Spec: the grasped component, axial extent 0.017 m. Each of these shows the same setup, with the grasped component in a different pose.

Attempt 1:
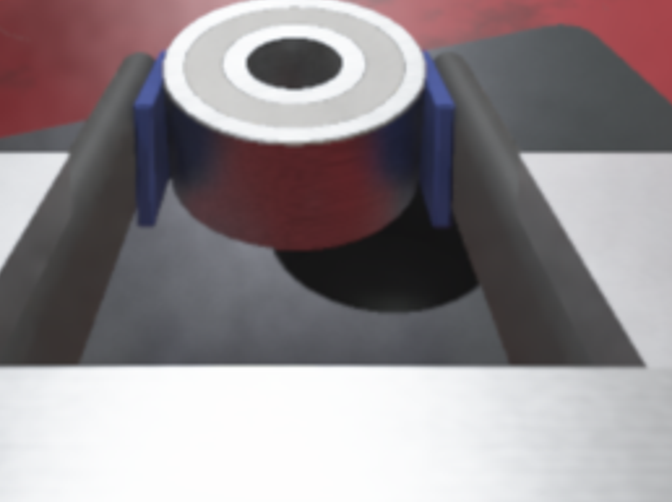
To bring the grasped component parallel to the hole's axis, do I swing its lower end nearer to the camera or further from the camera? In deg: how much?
0 degrees
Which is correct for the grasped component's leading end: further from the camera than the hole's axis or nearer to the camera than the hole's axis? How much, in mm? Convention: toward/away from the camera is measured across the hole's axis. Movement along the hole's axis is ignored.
nearer, 12.7 mm
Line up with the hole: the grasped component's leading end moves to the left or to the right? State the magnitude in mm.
right, 13.6 mm
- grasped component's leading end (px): [294, 164]
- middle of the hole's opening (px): [386, 227]
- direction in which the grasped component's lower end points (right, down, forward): [0.00, 0.85, 0.52]

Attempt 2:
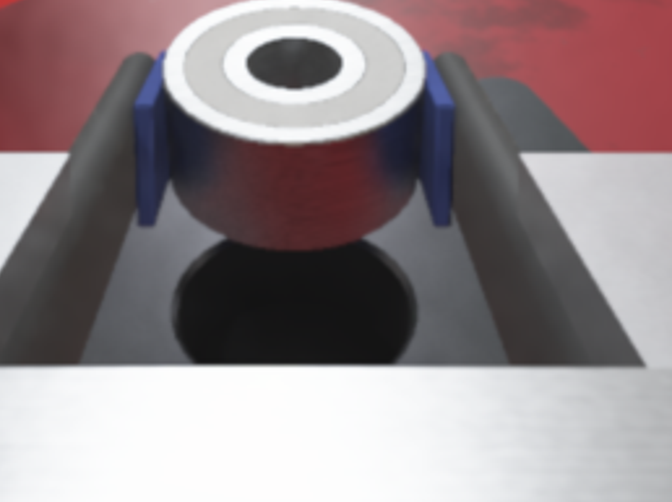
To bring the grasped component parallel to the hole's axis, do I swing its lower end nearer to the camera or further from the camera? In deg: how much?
0 degrees
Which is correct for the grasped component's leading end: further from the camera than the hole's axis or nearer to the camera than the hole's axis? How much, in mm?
0.0 mm
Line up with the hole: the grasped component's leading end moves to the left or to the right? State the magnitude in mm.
0.0 mm
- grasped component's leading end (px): [294, 164]
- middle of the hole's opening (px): [294, 304]
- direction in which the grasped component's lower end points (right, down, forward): [0.00, 0.85, 0.52]

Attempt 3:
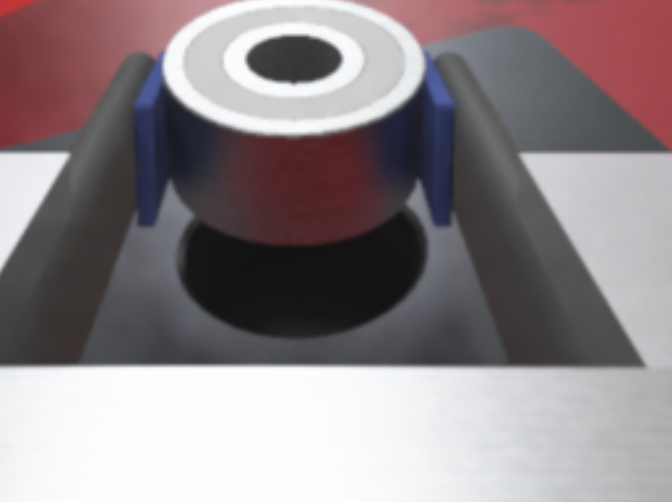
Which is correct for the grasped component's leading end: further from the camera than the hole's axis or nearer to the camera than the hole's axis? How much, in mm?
nearer, 2.1 mm
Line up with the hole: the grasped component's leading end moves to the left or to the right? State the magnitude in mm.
right, 0.2 mm
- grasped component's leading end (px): [294, 163]
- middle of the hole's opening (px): [301, 247]
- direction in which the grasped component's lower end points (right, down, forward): [0.00, 0.87, 0.49]

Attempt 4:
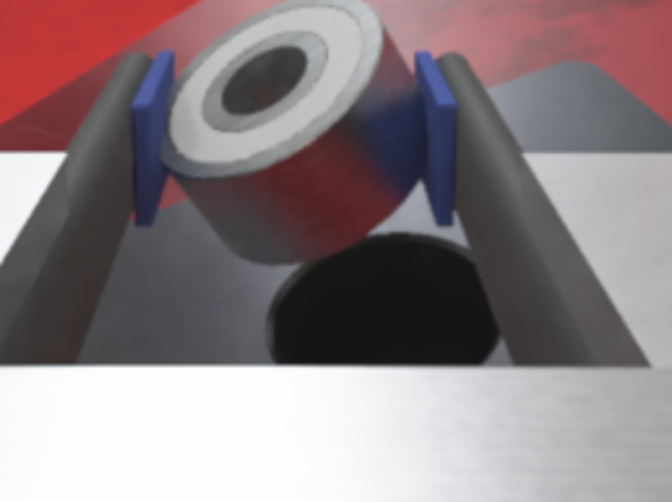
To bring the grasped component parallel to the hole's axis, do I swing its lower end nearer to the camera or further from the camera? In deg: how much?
nearer, 3 degrees
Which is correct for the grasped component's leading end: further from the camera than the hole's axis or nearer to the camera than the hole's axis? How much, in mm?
nearer, 1.3 mm
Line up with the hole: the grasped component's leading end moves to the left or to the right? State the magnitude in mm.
right, 4.6 mm
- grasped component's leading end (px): [323, 166]
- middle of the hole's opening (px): [384, 312]
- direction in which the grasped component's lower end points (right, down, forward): [0.47, 0.73, 0.50]
